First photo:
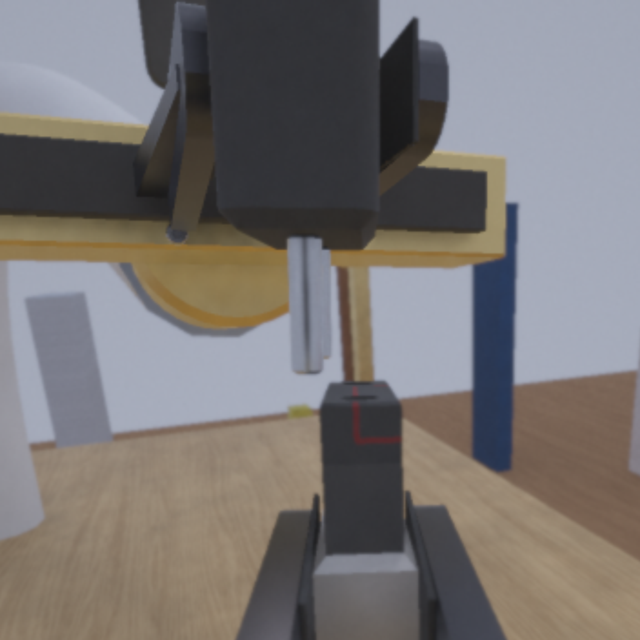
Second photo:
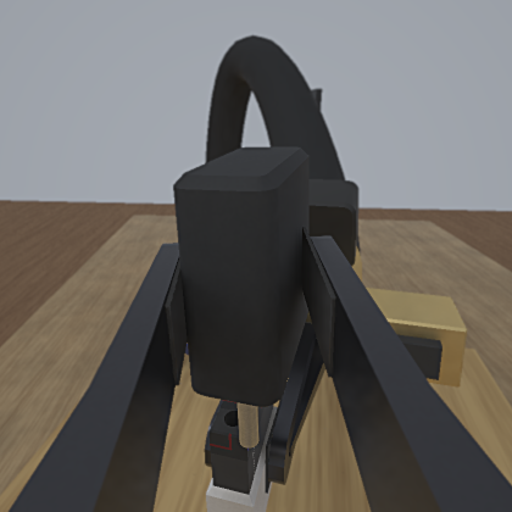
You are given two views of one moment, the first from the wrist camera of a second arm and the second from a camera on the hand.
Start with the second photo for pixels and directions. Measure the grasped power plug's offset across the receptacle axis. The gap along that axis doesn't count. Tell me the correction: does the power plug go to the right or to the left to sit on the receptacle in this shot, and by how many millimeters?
To the left, 4.0 millimeters

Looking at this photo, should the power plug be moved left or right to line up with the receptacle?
It should be moved left.

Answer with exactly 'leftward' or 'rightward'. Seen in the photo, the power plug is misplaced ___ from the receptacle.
rightward

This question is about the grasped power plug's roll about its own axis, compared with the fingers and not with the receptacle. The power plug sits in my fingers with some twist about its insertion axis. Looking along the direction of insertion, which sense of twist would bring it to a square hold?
Counterclockwise

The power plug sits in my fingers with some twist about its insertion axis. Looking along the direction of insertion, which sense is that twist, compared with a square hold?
Clockwise

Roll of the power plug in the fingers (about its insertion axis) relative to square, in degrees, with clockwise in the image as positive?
19°

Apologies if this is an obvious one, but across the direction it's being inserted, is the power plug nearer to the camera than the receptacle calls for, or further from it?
nearer

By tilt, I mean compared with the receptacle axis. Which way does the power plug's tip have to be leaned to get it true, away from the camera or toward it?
Away

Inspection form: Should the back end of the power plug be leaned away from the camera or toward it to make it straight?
The back end should be leaned 3° toward the camera.

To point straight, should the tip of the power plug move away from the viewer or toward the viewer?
away
